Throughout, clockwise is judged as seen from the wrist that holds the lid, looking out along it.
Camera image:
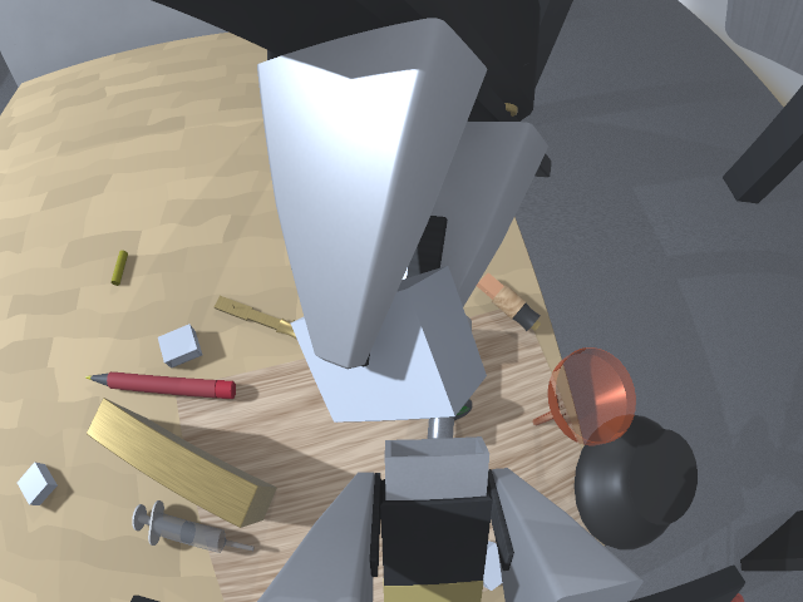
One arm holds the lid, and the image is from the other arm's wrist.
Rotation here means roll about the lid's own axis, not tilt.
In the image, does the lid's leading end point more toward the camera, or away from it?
away

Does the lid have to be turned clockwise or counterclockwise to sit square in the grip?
counterclockwise
